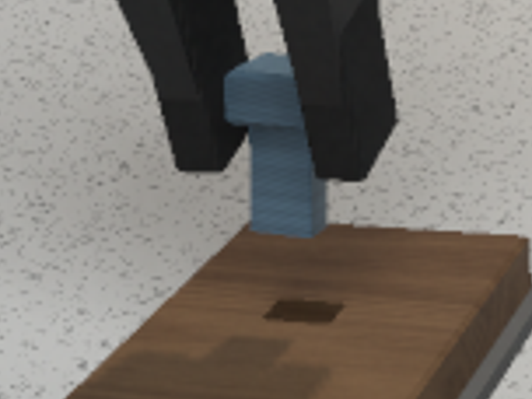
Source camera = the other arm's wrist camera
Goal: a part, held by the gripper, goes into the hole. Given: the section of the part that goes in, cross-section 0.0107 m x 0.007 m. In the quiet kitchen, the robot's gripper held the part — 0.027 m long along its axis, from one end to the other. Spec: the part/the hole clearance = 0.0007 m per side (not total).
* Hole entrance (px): (304, 311)
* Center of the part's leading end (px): (289, 228)
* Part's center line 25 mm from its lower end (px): (287, 77)
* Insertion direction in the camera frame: [0.08, 0.89, 0.45]
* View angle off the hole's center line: 66 degrees
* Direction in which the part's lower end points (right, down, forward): [-0.01, 0.93, 0.38]
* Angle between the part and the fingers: 19 degrees
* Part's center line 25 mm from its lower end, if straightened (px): (273, 80)
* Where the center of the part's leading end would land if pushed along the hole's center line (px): (298, 317)
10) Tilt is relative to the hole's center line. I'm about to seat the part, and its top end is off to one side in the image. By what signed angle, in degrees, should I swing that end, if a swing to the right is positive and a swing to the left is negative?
-5°
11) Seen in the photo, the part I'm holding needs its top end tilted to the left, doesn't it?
Yes
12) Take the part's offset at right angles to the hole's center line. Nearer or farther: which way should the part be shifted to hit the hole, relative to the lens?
Farther
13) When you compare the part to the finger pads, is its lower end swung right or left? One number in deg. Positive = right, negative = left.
-3
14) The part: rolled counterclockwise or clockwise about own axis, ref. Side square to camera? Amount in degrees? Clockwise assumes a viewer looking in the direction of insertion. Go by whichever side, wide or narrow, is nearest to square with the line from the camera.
Clockwise, 23 degrees
